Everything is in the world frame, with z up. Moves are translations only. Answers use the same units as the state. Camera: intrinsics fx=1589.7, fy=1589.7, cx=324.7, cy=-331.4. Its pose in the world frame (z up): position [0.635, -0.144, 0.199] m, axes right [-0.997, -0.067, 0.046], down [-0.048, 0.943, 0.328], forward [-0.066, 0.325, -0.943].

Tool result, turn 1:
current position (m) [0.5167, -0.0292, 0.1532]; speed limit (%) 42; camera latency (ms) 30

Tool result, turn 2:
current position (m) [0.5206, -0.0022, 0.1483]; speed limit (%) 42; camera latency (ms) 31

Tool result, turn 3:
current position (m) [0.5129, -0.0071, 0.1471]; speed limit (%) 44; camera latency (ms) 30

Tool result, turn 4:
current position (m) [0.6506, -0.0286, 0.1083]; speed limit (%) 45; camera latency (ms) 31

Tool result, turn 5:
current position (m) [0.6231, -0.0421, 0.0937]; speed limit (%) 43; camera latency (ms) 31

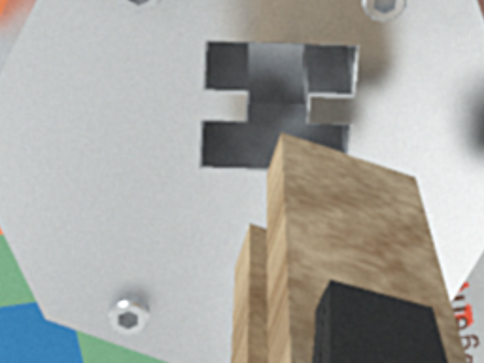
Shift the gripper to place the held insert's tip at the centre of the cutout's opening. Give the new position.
[0.6287, -0.0488, 0.0825]

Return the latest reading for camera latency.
31 ms

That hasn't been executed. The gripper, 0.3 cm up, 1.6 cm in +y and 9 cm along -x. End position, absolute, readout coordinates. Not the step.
[0.5331, -0.0261, 0.0967]

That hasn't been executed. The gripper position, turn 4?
[0.6506, -0.0286, 0.1083]
